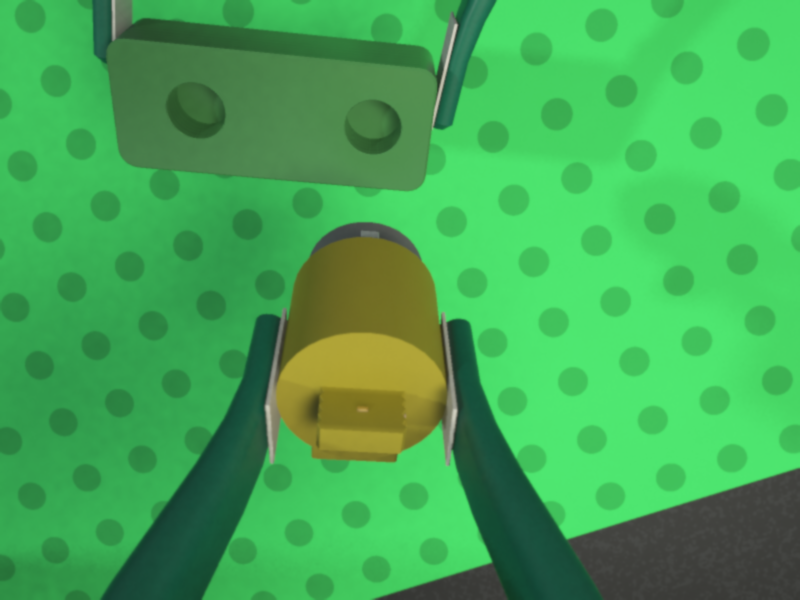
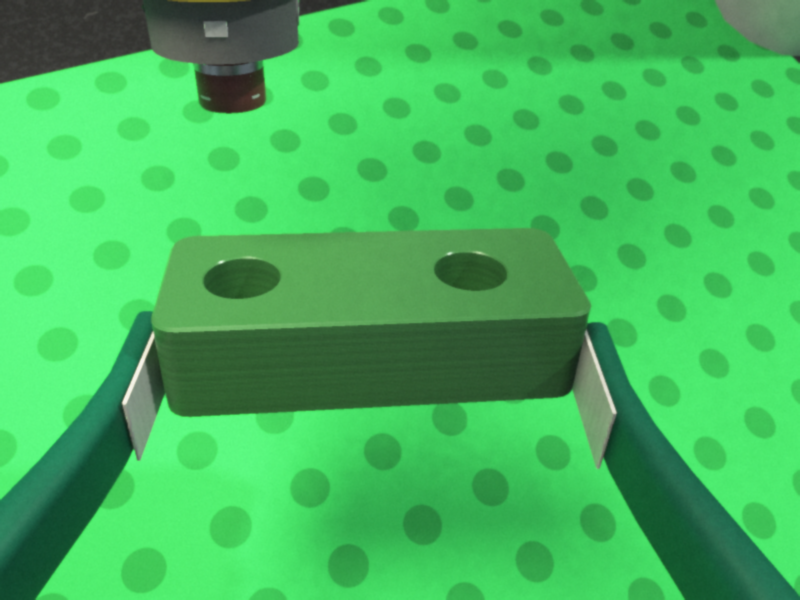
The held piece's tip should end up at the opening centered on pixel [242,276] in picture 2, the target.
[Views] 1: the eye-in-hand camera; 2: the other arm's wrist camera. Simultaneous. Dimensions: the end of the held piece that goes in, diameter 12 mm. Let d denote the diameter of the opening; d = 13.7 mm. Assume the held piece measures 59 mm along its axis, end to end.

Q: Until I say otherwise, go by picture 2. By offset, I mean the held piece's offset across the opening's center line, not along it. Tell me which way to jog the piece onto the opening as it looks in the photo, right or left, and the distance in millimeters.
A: Left, 1.4 millimeters
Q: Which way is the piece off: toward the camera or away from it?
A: Away from the camera, 17.9 mm.
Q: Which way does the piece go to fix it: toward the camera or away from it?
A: Toward the camera, 17.9 mm.
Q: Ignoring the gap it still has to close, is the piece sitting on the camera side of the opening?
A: No
